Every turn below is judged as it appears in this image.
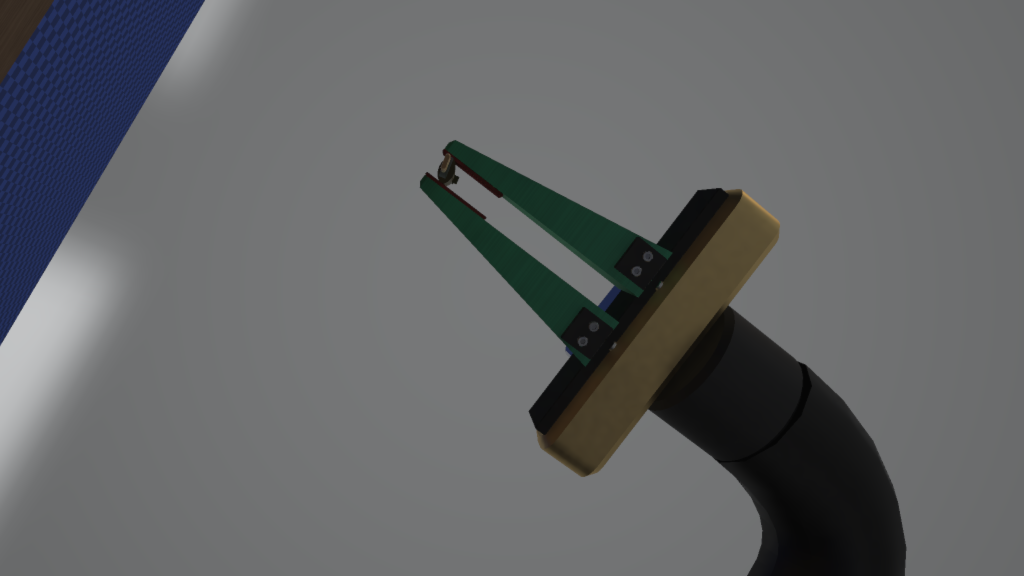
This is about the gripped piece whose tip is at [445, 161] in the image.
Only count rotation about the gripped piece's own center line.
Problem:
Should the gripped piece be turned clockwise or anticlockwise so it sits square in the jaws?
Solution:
Clockwise
